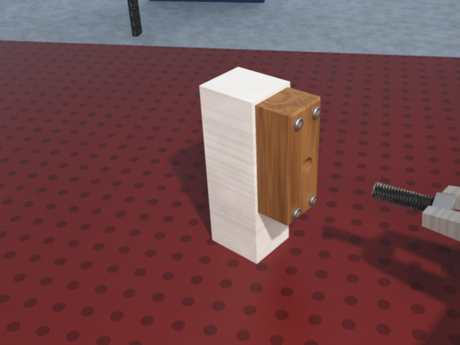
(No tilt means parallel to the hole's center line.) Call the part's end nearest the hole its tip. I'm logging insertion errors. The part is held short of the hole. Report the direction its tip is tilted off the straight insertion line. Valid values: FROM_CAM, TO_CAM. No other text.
TO_CAM
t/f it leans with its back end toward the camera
false
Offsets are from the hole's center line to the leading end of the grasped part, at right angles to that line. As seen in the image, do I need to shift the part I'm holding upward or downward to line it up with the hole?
downward
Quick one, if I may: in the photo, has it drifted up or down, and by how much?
Up, 0.8 mm
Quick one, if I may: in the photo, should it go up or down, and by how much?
Down, 0.8 mm
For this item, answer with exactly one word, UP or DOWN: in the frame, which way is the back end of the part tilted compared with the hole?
UP
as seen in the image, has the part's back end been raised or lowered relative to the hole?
it's been raised.
